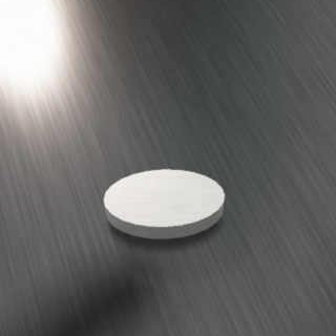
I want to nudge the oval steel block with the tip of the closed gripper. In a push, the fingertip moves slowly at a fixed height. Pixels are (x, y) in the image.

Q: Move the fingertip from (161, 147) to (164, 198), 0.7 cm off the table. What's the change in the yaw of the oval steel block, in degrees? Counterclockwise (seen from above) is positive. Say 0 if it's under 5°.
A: 0
